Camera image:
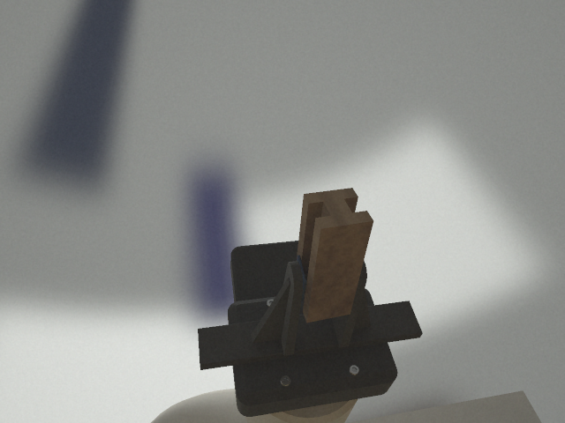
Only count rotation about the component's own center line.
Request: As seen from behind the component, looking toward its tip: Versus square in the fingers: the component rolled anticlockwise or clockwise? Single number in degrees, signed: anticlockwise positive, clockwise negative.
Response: -4.7
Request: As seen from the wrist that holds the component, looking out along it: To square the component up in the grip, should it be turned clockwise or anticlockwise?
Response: anticlockwise
